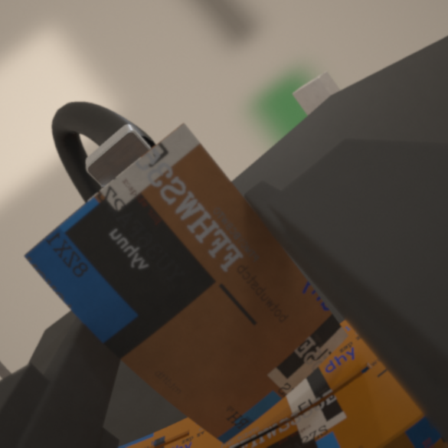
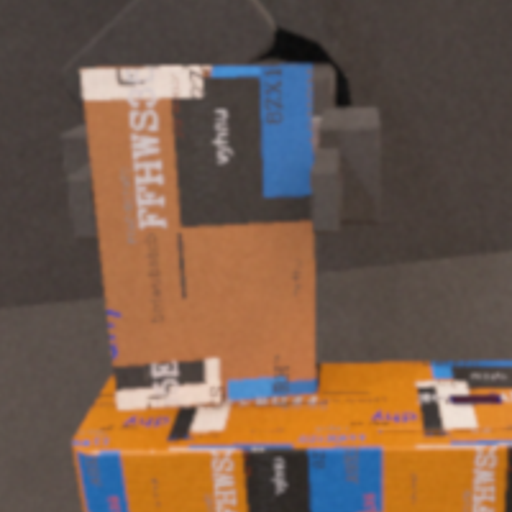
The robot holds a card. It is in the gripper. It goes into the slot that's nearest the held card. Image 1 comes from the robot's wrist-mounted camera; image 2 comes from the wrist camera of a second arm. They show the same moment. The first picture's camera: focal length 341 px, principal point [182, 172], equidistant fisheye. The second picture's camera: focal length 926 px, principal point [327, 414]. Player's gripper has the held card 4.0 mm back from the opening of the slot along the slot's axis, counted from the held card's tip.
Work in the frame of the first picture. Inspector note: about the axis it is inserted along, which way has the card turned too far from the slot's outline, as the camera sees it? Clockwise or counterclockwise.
counterclockwise

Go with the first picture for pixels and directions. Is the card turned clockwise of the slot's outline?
No.

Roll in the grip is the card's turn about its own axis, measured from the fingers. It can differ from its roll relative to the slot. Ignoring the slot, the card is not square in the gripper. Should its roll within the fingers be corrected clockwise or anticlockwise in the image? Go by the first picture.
Clockwise

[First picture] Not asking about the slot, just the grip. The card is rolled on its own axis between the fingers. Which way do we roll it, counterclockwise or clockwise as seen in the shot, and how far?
Clockwise, 13°

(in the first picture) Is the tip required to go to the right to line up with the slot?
no
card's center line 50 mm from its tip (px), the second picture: [207, 219]

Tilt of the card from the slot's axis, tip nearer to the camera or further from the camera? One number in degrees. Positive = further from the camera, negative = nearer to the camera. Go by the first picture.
1
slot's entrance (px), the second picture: [229, 403]
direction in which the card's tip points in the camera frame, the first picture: [0.63, 0.77, 0.07]

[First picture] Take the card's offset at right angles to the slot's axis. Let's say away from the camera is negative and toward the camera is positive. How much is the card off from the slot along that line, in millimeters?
-6.1 mm
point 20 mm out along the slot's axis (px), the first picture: [261, 382]
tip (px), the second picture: [218, 401]
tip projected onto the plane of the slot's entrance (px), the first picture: [294, 399]
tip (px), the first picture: [288, 393]
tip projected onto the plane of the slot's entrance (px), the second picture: [219, 414]
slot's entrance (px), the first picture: [294, 415]
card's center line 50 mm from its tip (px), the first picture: [191, 293]
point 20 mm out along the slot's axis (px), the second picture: [224, 337]

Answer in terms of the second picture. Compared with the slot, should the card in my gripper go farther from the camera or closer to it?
It should go farther from the camera.

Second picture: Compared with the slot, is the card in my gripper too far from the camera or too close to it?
It's too close to the camera.

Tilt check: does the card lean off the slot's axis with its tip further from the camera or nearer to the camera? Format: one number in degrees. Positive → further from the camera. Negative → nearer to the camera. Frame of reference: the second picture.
-1

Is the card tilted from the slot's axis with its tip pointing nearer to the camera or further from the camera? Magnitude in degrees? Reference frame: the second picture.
nearer, 1°
